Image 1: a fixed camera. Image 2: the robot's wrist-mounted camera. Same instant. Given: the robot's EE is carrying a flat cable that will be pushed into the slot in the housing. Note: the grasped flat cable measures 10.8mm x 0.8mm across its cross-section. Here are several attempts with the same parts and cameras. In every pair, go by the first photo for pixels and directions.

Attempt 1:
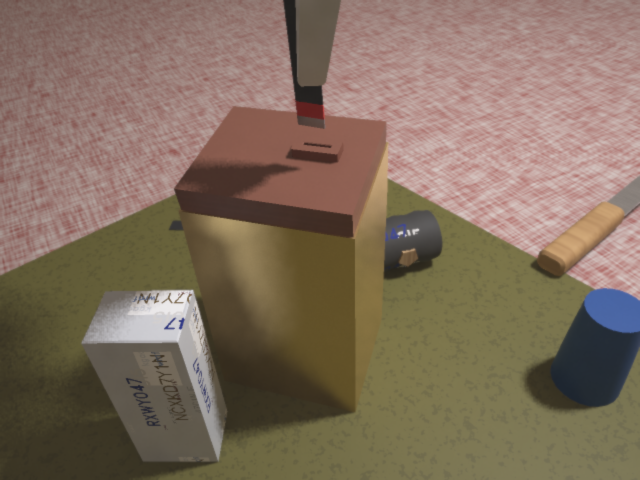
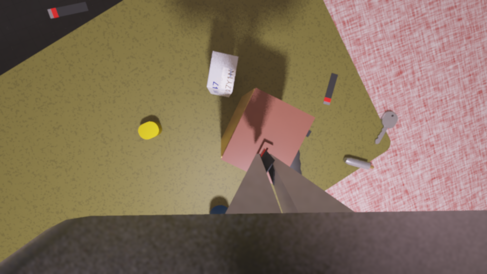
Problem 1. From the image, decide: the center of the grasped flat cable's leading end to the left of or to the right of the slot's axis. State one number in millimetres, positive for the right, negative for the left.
-1

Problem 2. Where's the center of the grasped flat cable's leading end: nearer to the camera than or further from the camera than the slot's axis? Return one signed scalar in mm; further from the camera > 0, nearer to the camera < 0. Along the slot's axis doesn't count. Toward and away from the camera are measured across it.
-5

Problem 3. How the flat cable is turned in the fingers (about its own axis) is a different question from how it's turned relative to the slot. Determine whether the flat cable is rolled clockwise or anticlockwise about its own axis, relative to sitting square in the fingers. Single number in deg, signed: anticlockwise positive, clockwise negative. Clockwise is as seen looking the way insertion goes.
-32
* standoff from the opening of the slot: 12 mm

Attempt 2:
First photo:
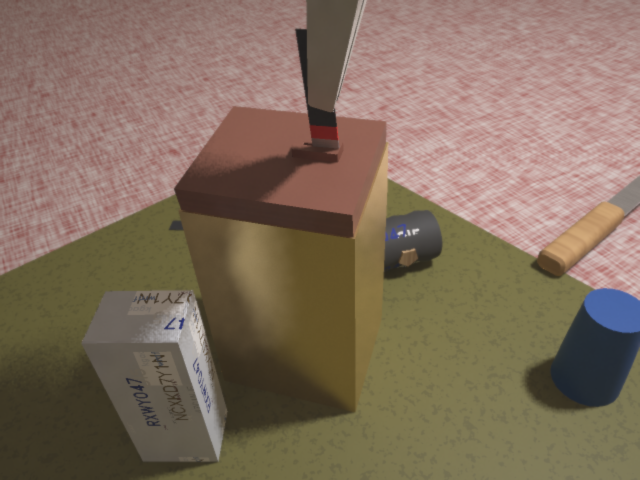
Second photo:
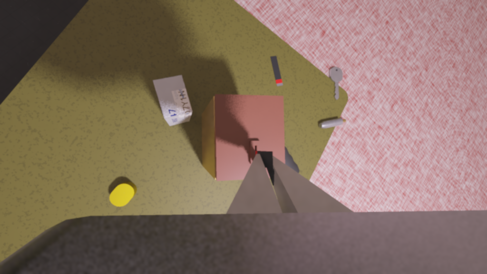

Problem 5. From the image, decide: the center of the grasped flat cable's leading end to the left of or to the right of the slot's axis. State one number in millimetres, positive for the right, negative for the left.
3

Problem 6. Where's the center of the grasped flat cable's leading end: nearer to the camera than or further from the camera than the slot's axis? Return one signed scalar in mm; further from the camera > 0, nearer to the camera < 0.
-2

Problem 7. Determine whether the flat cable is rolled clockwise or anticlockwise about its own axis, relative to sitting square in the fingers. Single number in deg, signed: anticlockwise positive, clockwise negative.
1
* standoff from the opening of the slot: 0 mm

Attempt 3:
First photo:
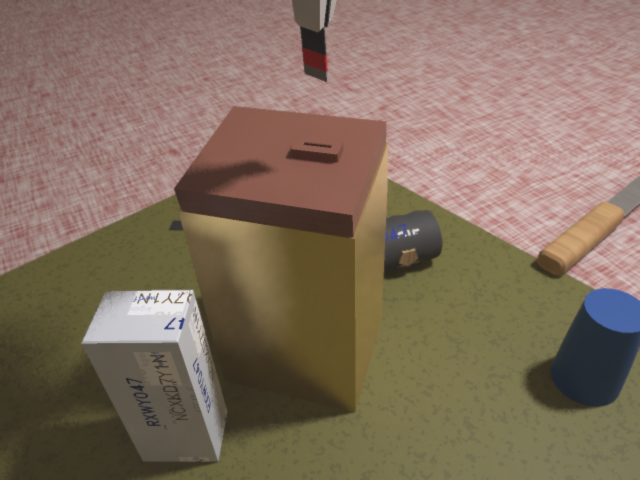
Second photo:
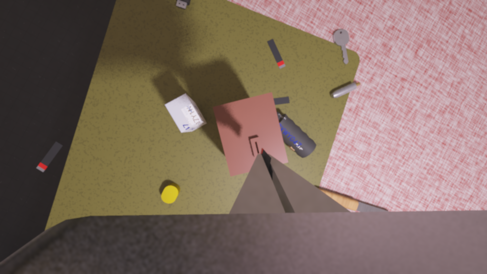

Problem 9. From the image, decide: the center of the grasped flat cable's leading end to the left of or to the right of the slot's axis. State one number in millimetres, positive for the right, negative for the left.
2

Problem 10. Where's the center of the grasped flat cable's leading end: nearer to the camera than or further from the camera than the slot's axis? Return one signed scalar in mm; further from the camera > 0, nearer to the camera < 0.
-1

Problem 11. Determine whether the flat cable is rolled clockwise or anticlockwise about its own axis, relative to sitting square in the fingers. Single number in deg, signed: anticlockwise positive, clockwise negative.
-11
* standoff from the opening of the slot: 29 mm
